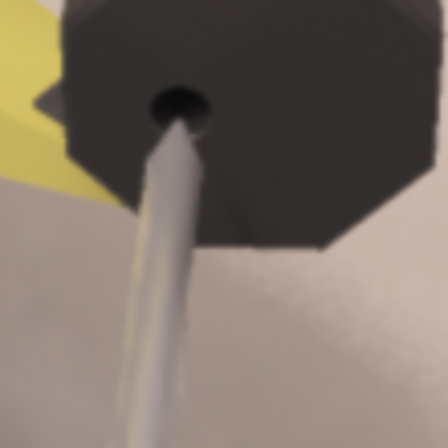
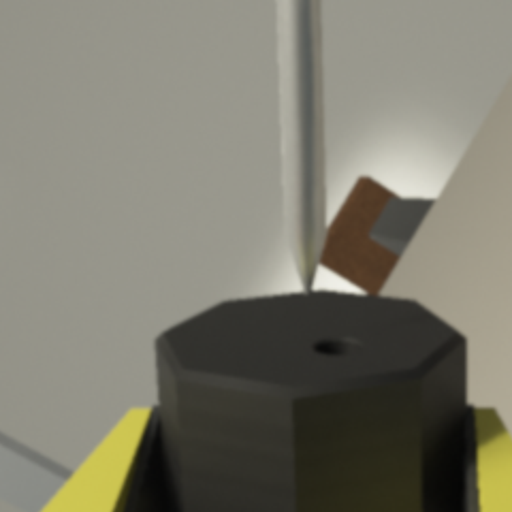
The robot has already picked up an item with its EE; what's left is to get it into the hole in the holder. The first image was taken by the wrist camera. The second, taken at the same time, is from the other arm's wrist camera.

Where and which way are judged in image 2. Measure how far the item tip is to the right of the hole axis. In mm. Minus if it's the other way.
-3.0
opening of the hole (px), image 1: (180, 113)
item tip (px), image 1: (179, 123)
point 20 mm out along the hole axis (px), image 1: (163, 253)
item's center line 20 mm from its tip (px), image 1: (162, 270)
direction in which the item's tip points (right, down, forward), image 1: [0.04, -0.55, 0.84]
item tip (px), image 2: (307, 293)
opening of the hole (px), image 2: (337, 346)
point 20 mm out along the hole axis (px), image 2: (333, 162)
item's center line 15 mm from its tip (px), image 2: (303, 152)
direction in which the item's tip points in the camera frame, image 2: [0.01, 0.98, 0.22]
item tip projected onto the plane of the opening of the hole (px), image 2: (309, 349)
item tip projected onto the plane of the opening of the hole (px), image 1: (184, 83)
